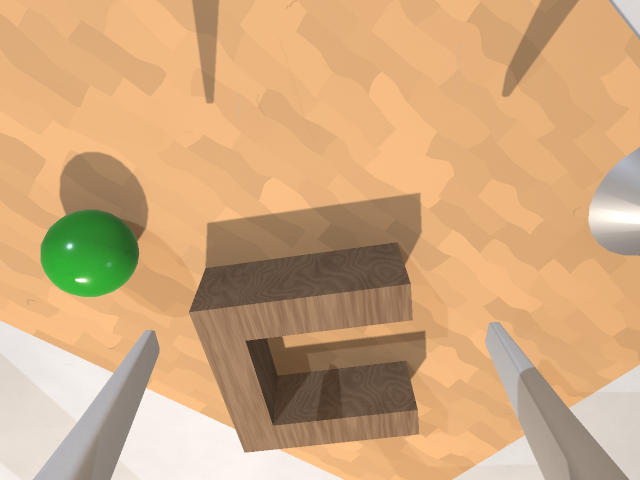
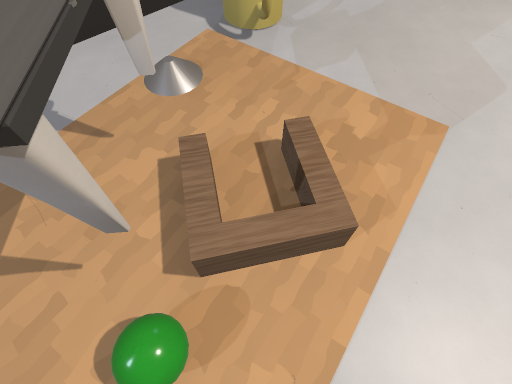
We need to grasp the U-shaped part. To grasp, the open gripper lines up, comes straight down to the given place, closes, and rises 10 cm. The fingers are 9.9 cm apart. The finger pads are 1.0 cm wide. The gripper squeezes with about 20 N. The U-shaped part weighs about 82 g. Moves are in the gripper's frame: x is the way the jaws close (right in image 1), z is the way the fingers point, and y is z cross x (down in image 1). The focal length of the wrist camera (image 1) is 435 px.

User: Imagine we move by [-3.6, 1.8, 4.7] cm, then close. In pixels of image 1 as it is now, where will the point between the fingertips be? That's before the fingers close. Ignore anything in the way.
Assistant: [234, 291]

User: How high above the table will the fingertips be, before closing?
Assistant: 2.3 cm

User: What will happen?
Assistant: A finger hits the U-shaped part on the way in.
